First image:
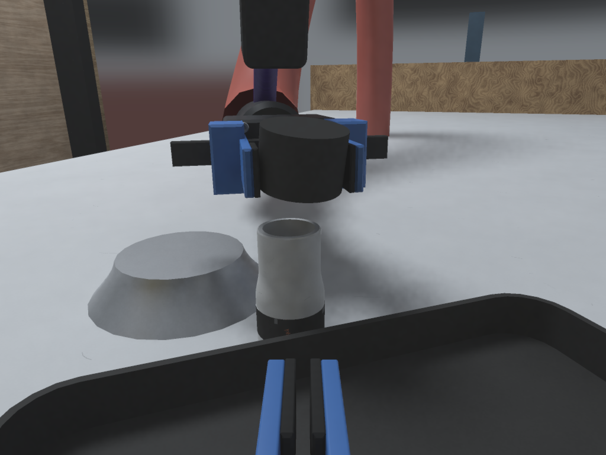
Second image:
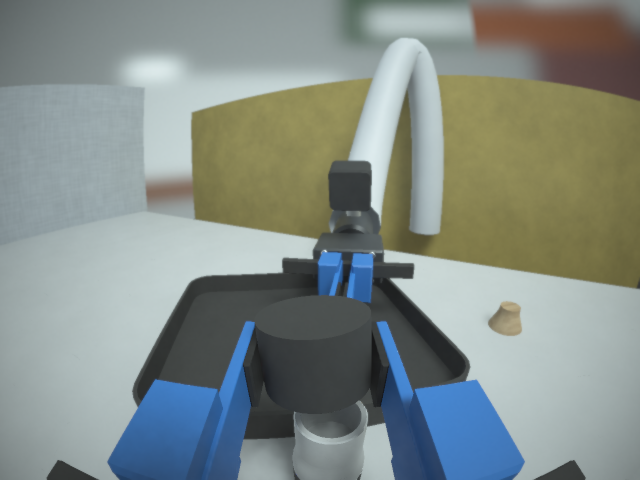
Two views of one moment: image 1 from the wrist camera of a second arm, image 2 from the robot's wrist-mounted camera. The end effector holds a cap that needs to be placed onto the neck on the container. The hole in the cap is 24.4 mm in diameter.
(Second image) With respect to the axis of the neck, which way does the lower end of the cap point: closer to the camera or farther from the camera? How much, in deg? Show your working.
If it were straight, the cap would be seen about 47° from end-on
It's seen about 55° from end-on
Its rear end leans 55 - 47 = 8° farther from the camera, so its lower end points closer to the camera
Answer: 8° closer
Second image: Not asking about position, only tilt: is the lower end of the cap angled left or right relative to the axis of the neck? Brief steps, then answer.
Lower end at (318, 380)
20 mm back along its center line: (312, 315)
If it were straight, that would be at (318, 320)
The difference has a component of 6.4 px left
At about 4.08 px/mm, that's 6.4 / 4.08 = 1.6 mm
Its rear end leans asin(1.6 / 20) = 5° that way, so its lower end points right
Answer: Right
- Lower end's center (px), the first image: (299, 186)
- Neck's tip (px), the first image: (288, 227)
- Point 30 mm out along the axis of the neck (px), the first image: (287, 141)
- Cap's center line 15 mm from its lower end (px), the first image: (303, 143)
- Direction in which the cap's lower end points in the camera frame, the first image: [-0.09, 0.89, 0.44]
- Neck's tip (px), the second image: (330, 414)
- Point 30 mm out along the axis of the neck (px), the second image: (334, 337)
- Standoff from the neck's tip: 14.7 mm
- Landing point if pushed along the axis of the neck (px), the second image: (317, 414)
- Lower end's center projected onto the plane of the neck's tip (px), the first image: (300, 227)
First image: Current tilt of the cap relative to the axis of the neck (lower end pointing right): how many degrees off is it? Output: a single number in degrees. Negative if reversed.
-5
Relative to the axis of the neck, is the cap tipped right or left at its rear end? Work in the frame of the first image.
Right
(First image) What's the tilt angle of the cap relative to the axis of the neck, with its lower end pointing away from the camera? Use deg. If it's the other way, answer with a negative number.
7
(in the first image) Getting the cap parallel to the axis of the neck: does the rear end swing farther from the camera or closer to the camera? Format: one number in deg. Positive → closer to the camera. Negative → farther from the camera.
-7
